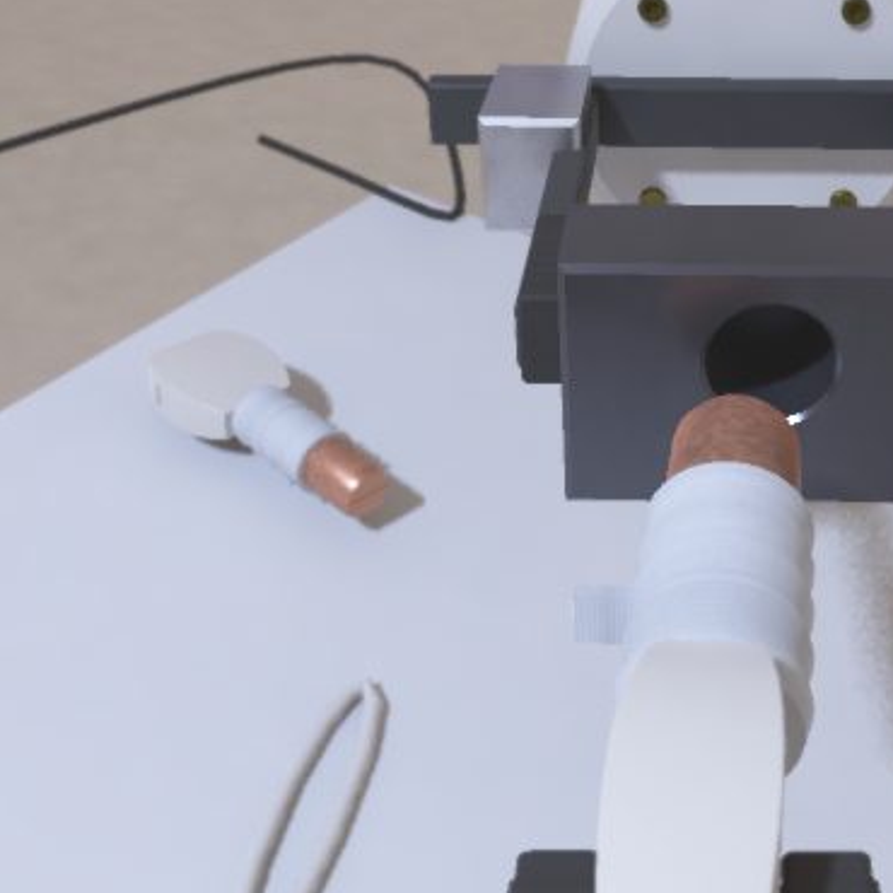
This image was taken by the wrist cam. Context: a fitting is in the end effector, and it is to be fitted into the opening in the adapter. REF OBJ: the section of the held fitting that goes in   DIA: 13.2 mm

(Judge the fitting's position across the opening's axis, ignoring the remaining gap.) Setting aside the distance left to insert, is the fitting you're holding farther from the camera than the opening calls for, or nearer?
Farther
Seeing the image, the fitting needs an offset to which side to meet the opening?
The right
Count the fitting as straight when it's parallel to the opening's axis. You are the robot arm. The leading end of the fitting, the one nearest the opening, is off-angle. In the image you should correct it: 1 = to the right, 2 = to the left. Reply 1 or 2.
2
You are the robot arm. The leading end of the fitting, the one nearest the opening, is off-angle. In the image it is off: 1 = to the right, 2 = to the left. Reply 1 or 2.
1
